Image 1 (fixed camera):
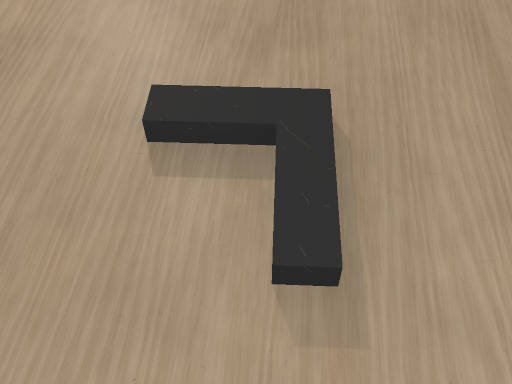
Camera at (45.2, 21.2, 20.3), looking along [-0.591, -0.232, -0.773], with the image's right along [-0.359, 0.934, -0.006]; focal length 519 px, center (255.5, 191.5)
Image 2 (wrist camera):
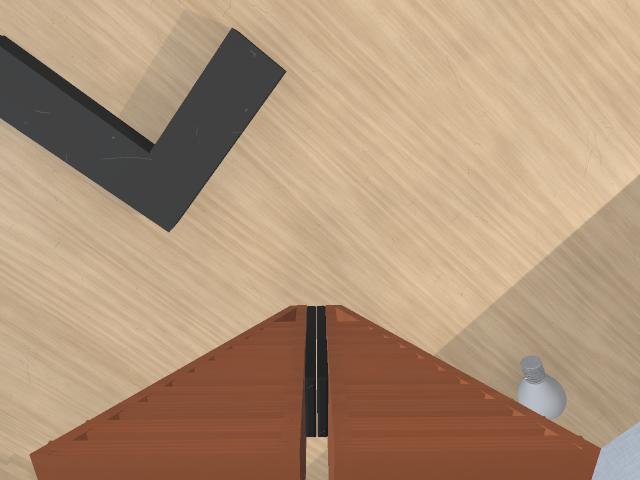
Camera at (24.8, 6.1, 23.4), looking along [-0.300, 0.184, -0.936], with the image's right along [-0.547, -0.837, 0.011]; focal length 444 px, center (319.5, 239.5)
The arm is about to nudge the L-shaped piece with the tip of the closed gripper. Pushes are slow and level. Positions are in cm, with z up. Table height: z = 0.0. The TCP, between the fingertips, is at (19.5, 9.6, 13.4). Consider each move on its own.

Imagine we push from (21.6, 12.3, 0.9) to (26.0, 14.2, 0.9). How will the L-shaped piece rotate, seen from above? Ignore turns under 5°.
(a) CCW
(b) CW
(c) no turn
c

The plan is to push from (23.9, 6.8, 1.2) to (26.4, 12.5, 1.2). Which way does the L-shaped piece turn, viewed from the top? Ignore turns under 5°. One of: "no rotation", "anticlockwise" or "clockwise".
anticlockwise

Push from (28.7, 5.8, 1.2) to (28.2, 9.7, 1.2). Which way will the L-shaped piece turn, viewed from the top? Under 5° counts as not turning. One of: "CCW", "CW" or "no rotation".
no rotation

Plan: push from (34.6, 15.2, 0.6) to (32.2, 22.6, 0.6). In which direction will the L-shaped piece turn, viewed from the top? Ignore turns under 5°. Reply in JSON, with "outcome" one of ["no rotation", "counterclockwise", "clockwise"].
{"outcome": "counterclockwise"}

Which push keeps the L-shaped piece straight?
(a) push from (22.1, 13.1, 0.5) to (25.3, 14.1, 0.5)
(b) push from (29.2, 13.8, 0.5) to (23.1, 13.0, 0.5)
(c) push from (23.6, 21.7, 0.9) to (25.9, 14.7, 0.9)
(a)

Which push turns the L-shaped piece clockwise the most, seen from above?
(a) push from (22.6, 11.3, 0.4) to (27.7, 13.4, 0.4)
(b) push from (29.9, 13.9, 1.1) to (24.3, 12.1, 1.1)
(b)

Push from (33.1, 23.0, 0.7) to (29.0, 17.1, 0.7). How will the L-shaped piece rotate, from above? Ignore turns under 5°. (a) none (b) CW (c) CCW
b

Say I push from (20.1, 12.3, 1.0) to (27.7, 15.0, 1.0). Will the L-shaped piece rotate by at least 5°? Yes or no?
No

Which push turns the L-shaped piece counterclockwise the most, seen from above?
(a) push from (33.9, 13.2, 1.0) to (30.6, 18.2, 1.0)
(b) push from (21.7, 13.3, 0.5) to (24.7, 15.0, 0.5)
(a)
